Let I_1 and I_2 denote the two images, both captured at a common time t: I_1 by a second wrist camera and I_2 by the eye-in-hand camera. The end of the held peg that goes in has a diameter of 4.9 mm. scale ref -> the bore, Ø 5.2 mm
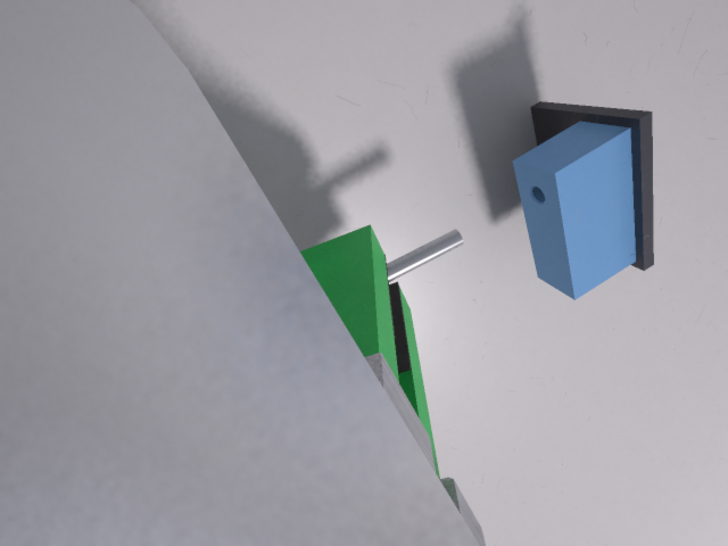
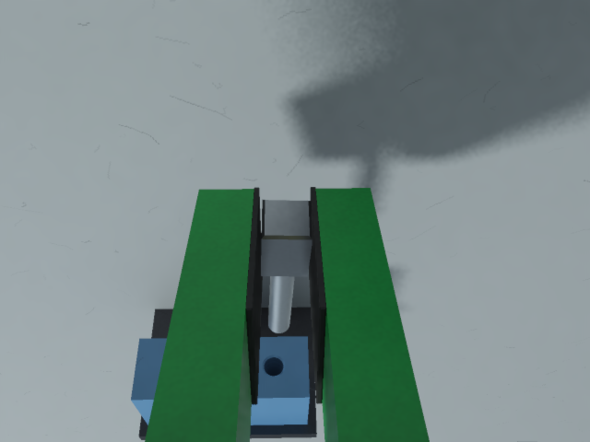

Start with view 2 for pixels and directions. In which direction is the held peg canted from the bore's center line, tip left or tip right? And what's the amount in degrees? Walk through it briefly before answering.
Tip at (278, 323)
30 mm back along its center line: (284, 248)
If it were straight, that would be at (276, 255)
The difference has a component of 8.3 px right
At about 5.34 px/mm, that's 8.3 / 5.34 = 1.6 mm
Its rear end leans asin(1.6 / 30) = 3° that way, so its tip points left
=> left, 3 degrees

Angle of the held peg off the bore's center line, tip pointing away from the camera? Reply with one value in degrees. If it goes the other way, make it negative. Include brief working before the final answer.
If it were straight, the held peg would be seen about 25° from end-on
It's seen about 28° from end-on
Its rear end leans 28 - 25 = 3° farther from the camera, so its tip points closer to the camera
=> -3

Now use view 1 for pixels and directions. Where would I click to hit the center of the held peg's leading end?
(458, 236)

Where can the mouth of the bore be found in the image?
(537, 195)

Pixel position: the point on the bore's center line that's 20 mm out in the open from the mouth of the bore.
(479, 230)

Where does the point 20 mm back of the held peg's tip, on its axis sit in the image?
(395, 269)

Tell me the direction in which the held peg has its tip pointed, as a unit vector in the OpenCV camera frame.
[0.89, -0.45, 0.07]

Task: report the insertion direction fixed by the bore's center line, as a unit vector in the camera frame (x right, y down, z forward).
[0.86, -0.51, 0.09]

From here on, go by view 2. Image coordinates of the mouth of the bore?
(273, 365)

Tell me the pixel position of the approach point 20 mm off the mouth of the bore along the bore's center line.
(271, 335)

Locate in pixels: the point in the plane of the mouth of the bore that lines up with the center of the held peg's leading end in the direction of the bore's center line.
(280, 365)

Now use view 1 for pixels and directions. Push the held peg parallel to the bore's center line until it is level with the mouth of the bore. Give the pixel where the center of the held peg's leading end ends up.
(536, 190)
